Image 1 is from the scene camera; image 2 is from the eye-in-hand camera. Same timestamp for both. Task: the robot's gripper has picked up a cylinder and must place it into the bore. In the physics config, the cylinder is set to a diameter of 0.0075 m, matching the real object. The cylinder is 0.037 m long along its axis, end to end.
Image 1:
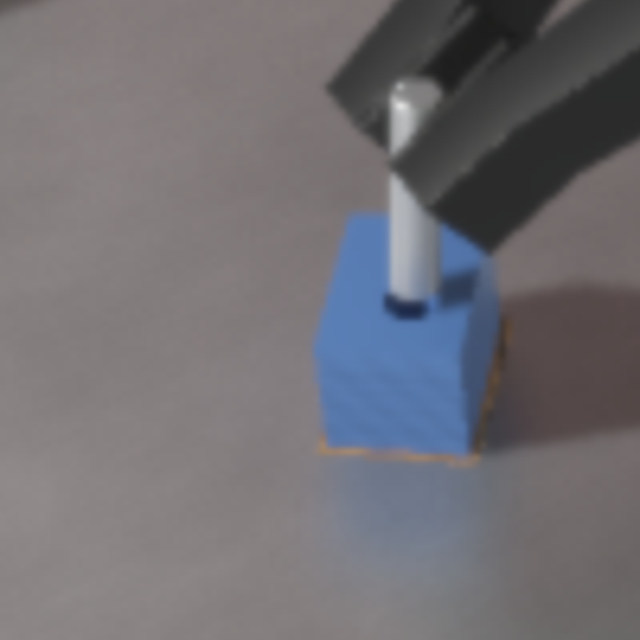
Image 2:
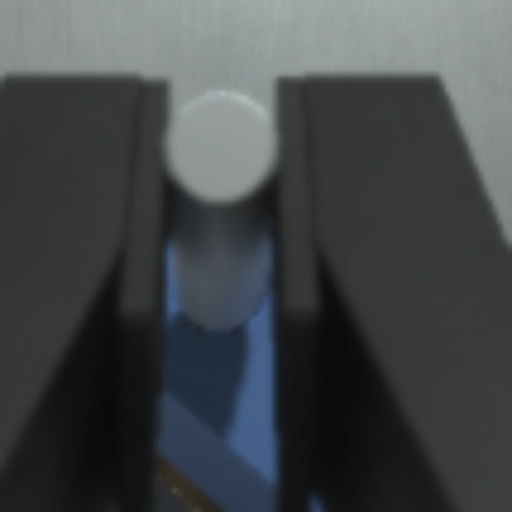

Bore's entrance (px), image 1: (410, 300)
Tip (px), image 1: (414, 285)
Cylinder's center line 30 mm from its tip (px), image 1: (417, 130)
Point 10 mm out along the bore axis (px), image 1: (405, 252)
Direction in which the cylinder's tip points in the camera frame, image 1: [-0.02, 0.82, 0.57]
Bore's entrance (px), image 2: (220, 282)
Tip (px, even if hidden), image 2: (219, 282)
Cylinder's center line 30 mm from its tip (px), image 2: (221, 178)
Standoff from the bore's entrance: 3 mm
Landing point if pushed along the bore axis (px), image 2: (219, 293)
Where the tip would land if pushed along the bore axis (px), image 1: (416, 298)
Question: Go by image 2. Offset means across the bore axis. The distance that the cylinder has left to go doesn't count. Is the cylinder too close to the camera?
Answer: Yes.
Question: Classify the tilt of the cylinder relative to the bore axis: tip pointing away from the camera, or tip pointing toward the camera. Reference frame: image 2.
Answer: Away
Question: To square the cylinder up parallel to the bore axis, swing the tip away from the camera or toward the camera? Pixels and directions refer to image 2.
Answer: Toward
